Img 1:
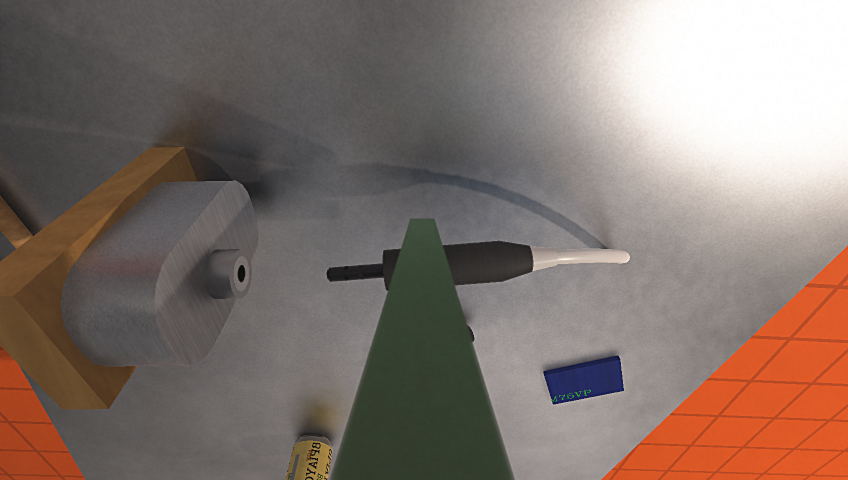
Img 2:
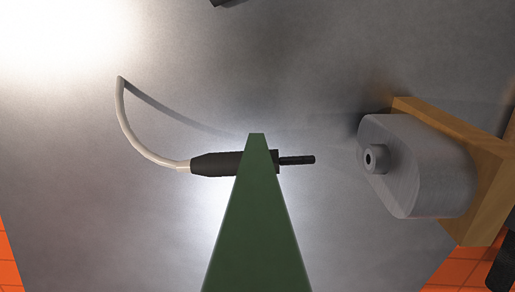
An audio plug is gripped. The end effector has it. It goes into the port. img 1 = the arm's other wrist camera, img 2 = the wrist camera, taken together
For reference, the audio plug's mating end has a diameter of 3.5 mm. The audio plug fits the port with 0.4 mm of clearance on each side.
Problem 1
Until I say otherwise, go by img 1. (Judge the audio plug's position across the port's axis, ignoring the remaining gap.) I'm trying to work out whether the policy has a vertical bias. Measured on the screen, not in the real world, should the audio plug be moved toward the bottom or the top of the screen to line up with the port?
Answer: Top
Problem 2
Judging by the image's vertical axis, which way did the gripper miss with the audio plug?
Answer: Down
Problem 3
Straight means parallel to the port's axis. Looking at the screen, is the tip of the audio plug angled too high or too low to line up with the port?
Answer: Too low
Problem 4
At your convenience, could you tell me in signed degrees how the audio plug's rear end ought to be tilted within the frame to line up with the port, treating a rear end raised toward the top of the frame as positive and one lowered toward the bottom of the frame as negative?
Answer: -4°
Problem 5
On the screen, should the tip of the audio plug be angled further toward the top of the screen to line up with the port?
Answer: Yes
